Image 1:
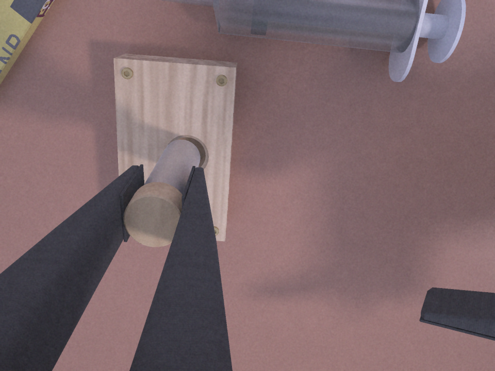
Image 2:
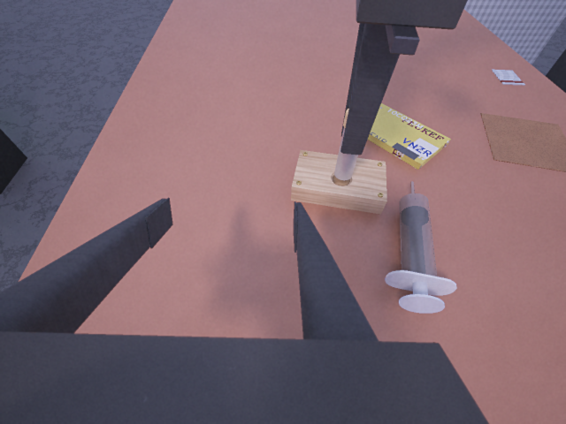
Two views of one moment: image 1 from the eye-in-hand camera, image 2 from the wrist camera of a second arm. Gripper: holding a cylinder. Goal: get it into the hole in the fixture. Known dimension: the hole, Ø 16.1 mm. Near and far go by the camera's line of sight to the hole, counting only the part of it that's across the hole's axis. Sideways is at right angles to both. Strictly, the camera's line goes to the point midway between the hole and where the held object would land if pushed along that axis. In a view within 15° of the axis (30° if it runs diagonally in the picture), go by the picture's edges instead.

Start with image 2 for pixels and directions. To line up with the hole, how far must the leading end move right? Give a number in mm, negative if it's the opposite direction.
-0.5

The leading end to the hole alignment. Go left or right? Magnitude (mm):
Left, 0.5 mm

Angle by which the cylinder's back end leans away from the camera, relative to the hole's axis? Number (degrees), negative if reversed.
0.0

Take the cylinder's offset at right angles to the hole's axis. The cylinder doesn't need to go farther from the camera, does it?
No, it doesn't.

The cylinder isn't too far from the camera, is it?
Yes, it is.
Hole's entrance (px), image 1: (187, 155)
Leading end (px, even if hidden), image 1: (182, 156)
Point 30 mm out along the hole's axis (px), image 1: (176, 181)
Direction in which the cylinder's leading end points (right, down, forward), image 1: [0.00, -0.39, 0.92]
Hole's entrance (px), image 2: (341, 178)
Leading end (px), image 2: (342, 174)
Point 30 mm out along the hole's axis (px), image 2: (348, 152)
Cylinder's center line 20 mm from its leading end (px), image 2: (347, 157)
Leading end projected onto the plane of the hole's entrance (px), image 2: (342, 177)
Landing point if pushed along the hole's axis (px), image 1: (183, 154)
